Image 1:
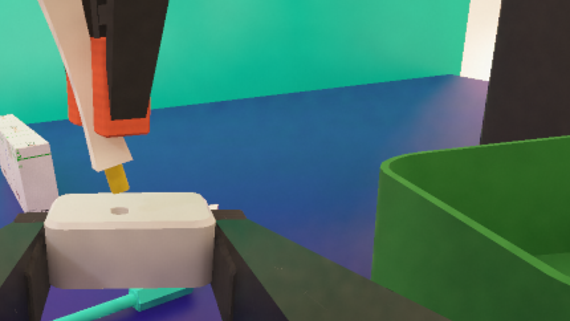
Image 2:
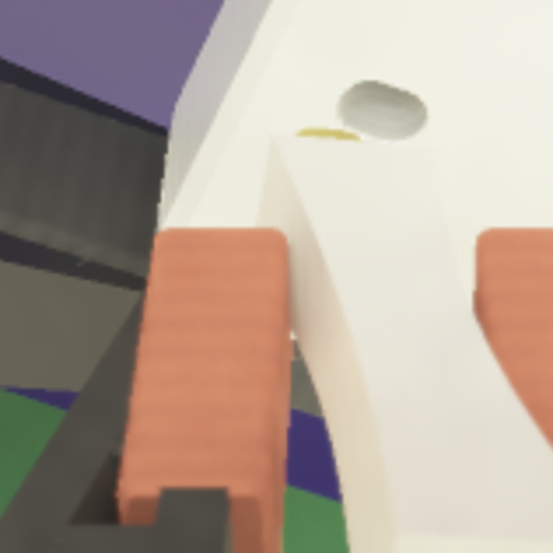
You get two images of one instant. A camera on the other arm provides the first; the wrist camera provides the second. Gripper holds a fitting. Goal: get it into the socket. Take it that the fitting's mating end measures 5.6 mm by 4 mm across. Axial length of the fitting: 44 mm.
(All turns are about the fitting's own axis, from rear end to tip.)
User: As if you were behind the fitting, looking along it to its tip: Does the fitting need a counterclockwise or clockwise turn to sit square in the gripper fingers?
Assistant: Counterclockwise
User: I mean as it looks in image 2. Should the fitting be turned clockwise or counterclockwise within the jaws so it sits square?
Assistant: Counterclockwise
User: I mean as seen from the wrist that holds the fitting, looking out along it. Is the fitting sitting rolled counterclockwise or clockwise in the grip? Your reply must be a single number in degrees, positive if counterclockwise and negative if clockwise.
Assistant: -11
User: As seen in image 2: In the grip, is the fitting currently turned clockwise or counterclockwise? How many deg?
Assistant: Clockwise, 11°
